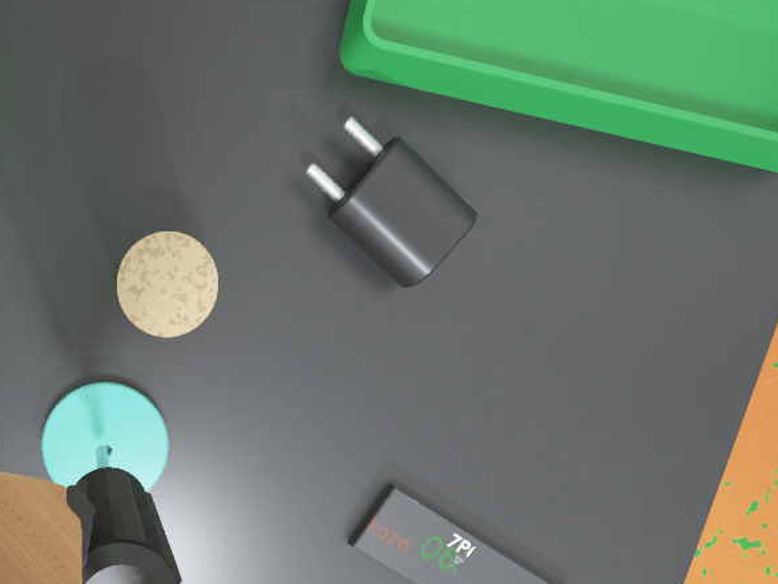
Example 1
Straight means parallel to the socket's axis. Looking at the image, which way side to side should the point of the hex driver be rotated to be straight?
Right

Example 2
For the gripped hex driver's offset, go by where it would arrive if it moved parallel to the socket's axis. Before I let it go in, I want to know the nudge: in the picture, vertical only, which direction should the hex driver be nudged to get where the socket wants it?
Down

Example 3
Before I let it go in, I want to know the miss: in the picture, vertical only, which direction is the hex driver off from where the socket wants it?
Up

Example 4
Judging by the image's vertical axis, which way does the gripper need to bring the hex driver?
Down

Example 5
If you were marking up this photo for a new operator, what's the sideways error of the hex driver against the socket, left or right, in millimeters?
Left, 1.7 mm

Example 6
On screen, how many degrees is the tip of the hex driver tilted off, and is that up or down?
2.6°, up
